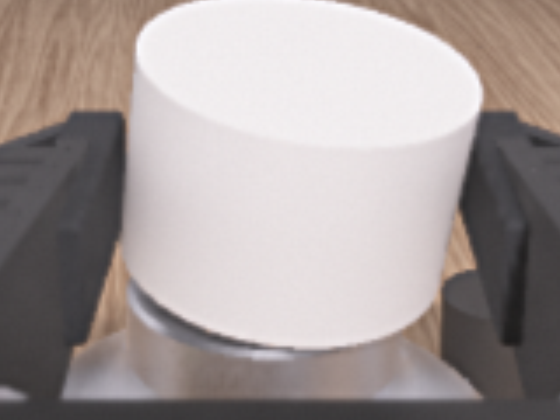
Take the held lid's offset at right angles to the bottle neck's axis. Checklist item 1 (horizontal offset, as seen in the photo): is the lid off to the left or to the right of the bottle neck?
Right

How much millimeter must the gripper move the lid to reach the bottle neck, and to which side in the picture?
1.6 mm to the left

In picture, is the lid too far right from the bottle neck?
Yes

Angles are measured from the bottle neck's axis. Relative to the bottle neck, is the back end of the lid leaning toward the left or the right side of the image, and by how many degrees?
Toward the right side, 6 degrees

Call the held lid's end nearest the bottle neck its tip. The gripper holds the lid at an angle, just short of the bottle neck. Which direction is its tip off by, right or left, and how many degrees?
Left, 6 degrees

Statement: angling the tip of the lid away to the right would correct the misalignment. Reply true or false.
true

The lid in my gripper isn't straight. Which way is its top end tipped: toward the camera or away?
Toward the camera.
